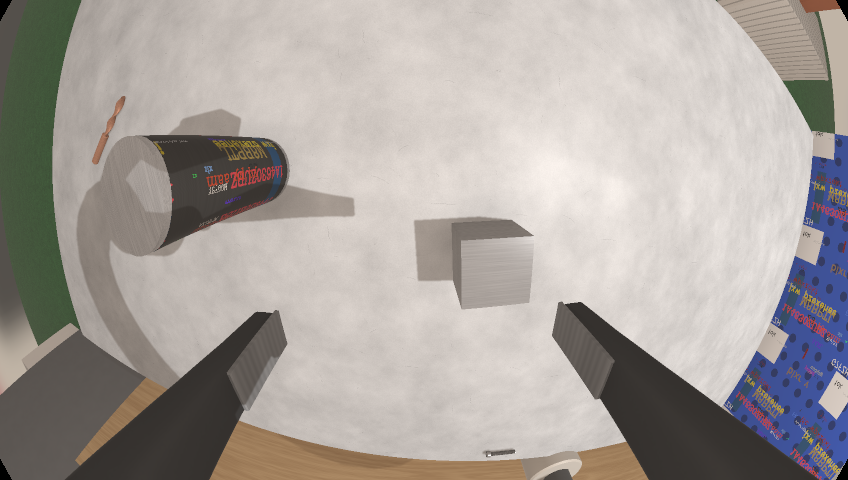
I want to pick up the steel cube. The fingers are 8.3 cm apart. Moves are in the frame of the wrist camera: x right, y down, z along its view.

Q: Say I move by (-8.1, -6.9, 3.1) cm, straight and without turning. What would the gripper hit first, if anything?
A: The can
